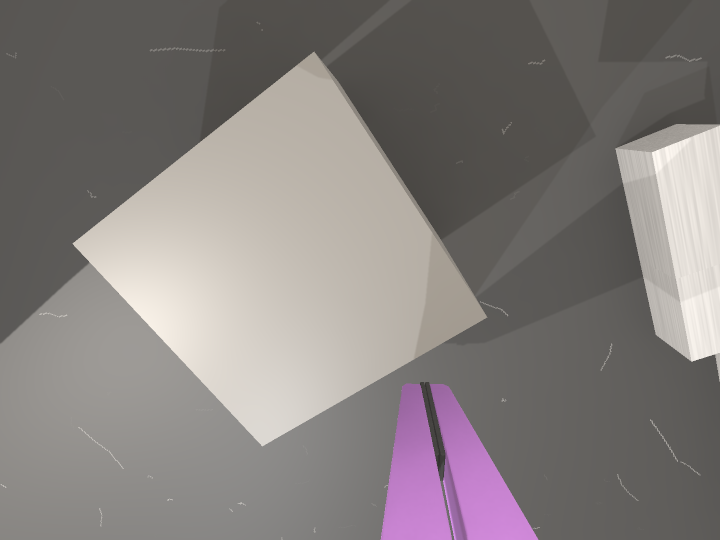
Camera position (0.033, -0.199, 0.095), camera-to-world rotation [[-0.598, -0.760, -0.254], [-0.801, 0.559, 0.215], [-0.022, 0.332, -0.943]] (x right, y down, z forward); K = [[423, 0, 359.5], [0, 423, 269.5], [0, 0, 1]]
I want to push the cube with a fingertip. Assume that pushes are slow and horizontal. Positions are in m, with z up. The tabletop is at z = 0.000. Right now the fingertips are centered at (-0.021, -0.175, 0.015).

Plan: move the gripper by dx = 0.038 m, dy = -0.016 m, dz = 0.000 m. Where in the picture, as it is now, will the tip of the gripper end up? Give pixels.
(385, 219)

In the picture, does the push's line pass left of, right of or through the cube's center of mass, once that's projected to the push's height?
Right of it

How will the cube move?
It slides, and turns counterclockwise by about 25° (seen from above).

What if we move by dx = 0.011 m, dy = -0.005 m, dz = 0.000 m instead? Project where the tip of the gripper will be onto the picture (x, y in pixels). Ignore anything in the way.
(414, 348)

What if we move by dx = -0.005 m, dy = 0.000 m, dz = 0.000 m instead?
(436, 408)

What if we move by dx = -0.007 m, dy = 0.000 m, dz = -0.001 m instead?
(439, 410)

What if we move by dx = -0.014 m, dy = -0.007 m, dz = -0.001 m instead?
(482, 419)

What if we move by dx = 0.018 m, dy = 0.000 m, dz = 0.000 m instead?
(377, 335)
